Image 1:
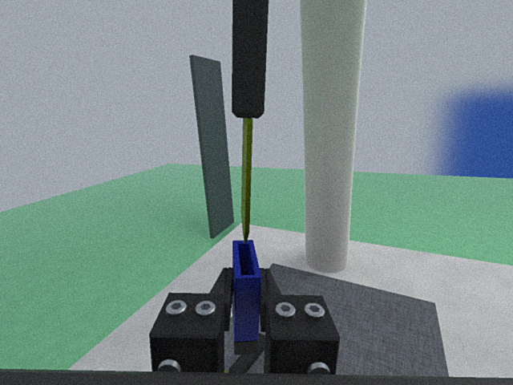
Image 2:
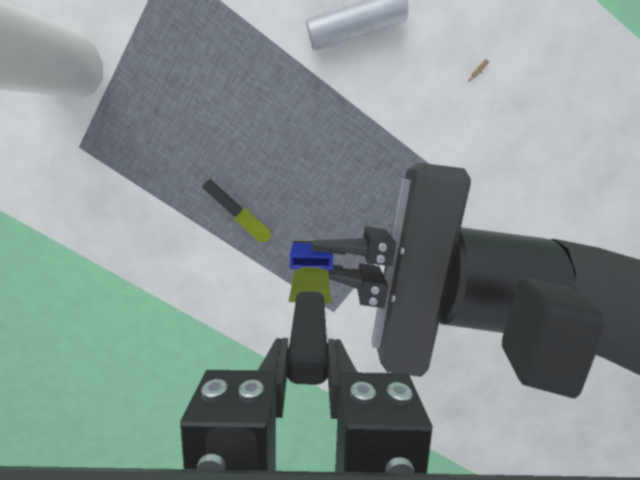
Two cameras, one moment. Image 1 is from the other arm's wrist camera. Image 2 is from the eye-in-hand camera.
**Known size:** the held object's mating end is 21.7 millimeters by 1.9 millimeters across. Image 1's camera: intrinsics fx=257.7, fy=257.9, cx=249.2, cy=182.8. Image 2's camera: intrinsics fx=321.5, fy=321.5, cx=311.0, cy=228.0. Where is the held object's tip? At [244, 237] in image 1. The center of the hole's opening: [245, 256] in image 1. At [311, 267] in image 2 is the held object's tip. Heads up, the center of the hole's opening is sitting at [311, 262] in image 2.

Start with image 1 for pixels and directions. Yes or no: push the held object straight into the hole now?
Yes. It's lined up and straight, so guide it straight in.
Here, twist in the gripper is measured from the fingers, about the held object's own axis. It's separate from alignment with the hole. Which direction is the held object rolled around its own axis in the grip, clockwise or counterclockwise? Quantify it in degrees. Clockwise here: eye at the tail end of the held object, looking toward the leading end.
0°
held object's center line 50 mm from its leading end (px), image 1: [247, 121]
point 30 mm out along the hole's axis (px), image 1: [247, 193]
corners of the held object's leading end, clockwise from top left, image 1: [242, 232], [244, 232], [246, 243], [244, 243]
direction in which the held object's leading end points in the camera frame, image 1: [-0.03, 0.96, 0.27]
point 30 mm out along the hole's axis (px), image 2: [311, 278]
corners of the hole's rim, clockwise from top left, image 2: [293, 258], [329, 258], [329, 266], [293, 265]
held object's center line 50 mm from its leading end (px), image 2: [310, 300]
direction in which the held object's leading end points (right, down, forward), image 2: [0.01, -0.21, 0.98]
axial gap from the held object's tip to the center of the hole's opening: 1.0 cm
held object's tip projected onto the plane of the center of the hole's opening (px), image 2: [311, 263]
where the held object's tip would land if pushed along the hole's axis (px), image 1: [243, 256]
